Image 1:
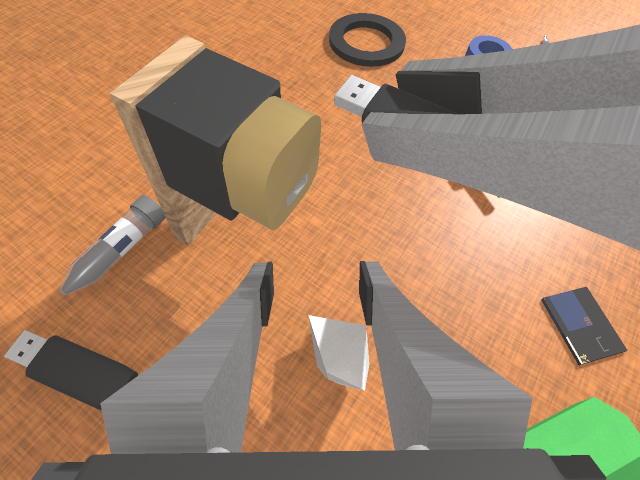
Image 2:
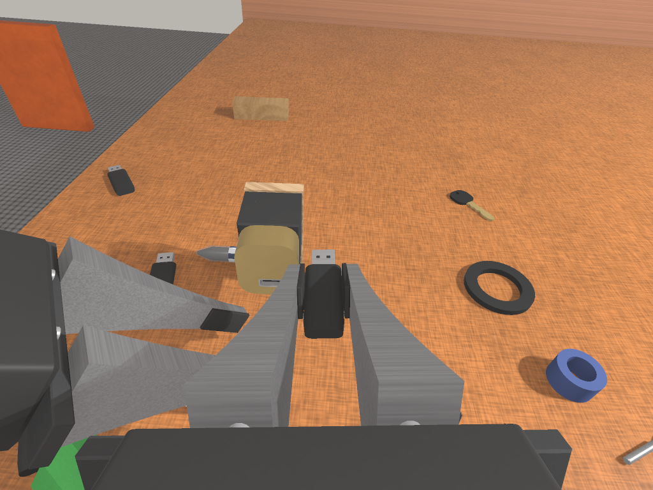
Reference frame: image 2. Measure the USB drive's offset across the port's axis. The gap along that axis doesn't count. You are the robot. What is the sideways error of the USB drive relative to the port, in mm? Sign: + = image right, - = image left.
+27.4 mm
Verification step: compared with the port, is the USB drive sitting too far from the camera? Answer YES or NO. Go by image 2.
NO
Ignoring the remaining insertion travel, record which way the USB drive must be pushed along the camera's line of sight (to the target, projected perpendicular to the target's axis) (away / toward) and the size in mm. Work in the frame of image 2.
Away, 26.7 mm
